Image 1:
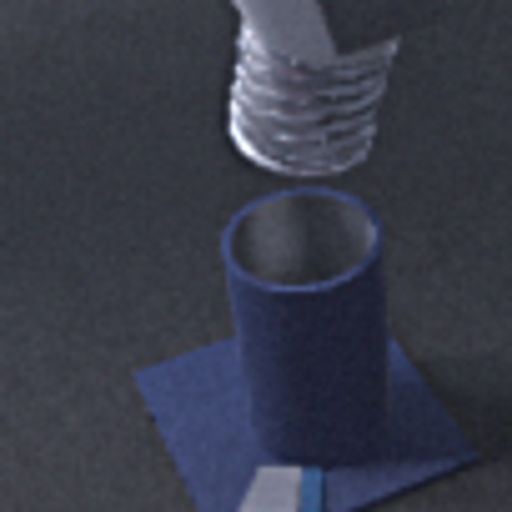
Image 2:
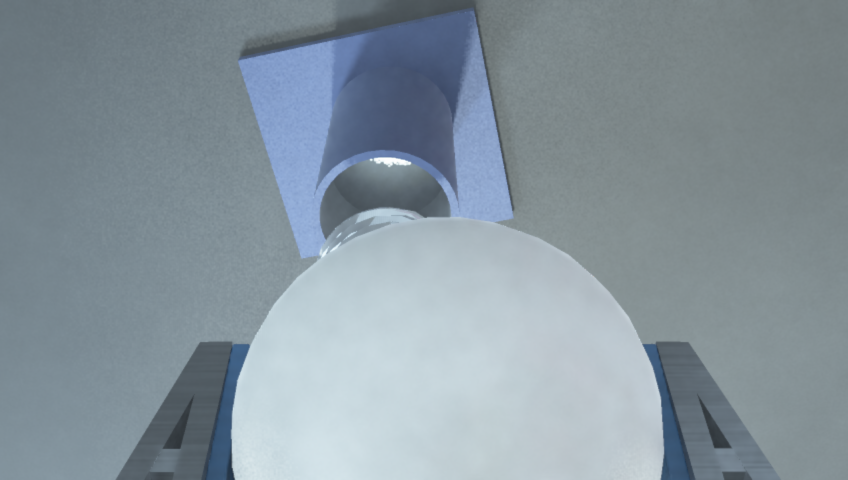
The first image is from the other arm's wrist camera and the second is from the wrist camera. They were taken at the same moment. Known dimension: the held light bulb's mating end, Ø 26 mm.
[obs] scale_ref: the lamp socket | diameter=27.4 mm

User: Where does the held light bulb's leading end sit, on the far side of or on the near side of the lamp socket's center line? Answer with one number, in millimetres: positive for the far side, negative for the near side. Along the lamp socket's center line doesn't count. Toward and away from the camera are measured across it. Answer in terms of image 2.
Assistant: -1.9

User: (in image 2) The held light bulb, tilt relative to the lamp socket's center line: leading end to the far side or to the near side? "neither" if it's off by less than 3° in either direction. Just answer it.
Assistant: Far side

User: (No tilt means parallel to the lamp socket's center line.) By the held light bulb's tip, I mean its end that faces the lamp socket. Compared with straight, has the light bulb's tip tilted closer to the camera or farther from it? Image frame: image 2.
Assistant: Farther from the camera.

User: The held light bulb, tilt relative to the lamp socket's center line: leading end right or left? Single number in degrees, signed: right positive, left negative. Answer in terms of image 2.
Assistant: -9

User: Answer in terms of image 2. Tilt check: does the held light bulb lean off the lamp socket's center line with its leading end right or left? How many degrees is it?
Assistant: 9° left

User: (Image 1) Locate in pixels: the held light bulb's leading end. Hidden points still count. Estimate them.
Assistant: [300, 130]

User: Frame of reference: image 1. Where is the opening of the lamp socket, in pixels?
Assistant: [301, 237]

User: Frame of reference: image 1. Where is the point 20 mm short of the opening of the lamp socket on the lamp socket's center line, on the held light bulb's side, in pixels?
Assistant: [292, 151]

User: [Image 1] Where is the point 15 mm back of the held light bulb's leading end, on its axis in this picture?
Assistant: [312, 65]

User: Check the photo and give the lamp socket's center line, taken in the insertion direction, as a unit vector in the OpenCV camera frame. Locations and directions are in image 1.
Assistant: [0.02, 0.72, 0.70]

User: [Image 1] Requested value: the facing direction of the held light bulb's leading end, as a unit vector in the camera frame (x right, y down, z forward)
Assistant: [-0.20, 0.61, 0.76]

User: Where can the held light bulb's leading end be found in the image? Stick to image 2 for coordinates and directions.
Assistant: [383, 271]

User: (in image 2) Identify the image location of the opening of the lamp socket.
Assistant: [385, 218]

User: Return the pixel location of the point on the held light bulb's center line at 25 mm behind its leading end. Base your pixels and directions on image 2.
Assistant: [404, 325]

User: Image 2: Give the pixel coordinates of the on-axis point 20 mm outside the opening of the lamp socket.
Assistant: [382, 267]

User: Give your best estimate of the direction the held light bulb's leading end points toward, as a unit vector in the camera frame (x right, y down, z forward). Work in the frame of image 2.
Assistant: [-0.18, -0.31, 0.93]

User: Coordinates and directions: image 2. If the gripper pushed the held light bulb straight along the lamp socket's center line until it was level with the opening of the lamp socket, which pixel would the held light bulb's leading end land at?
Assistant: [387, 210]

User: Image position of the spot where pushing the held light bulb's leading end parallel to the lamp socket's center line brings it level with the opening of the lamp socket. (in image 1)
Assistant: [311, 236]

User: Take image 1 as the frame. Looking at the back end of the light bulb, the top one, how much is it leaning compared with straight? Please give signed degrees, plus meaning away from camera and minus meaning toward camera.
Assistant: -9°

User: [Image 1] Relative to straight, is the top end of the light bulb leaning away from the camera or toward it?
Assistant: It leans 9 degrees toward the camera.
